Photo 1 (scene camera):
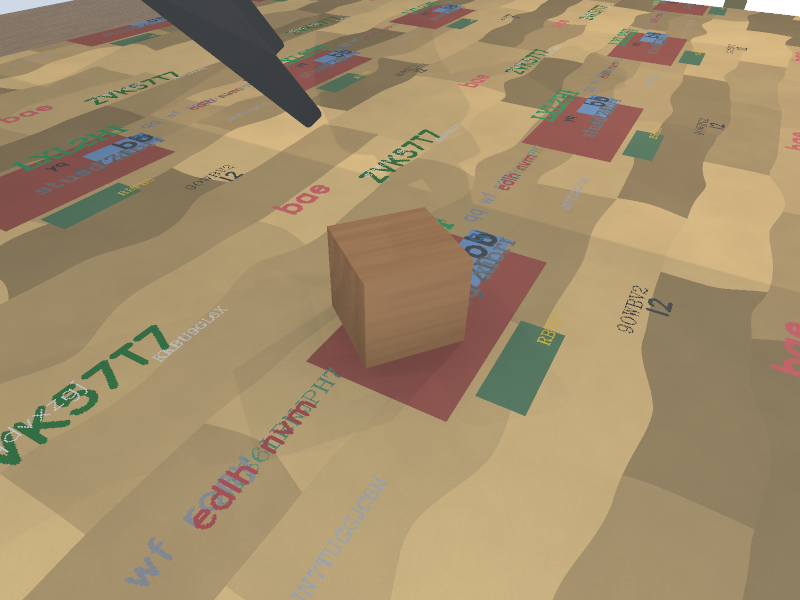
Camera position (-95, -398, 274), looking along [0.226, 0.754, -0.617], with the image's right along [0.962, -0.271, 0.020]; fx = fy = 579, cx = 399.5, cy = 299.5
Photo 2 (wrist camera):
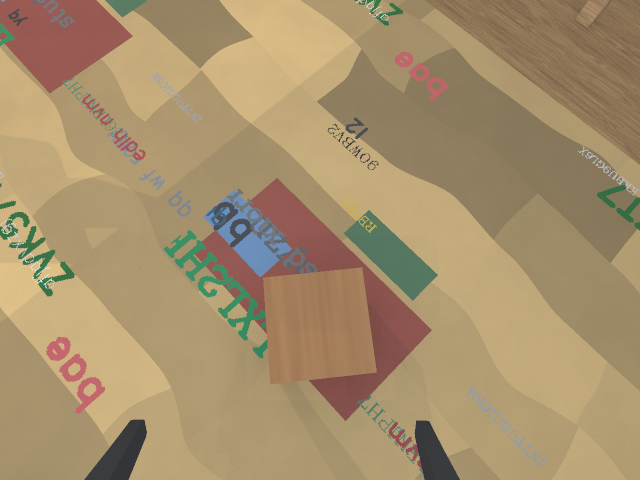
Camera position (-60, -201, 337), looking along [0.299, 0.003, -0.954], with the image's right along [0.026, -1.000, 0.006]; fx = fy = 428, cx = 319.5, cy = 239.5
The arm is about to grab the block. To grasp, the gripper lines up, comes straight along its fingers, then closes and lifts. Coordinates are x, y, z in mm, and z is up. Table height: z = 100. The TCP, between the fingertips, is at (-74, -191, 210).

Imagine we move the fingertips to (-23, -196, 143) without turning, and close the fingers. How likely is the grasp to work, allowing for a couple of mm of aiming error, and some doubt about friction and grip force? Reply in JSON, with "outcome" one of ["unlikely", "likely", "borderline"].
{"outcome": "likely"}

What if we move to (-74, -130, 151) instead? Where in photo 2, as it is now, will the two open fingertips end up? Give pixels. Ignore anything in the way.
(48, 404) and (231, 405)

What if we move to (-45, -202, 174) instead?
(222, 332) and (420, 333)

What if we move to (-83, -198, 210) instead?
(163, 462) and (439, 463)

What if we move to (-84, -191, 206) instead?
(145, 463) and (414, 463)
